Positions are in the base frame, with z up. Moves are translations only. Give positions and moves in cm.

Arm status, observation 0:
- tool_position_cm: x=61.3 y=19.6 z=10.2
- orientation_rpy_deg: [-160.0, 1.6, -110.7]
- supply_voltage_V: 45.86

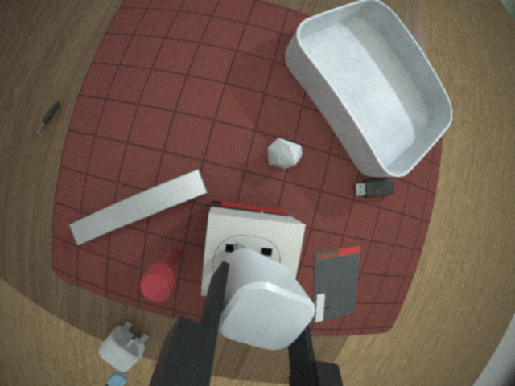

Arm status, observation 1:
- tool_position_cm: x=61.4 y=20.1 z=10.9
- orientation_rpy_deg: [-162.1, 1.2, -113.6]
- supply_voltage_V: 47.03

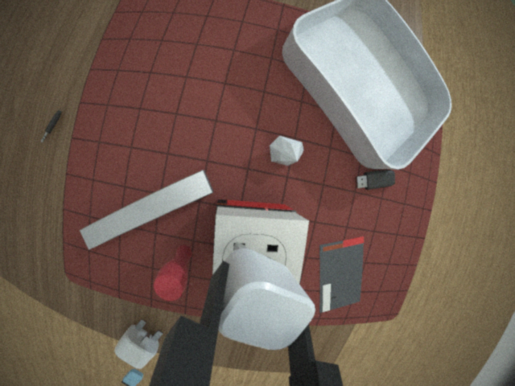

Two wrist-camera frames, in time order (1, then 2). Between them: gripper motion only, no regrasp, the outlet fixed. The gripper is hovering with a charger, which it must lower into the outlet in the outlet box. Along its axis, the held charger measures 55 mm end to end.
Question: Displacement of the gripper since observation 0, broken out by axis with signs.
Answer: x=0.1 y=0.5 z=0.7
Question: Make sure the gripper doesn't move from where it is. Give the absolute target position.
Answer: x=61.4 y=20.1 z=10.9
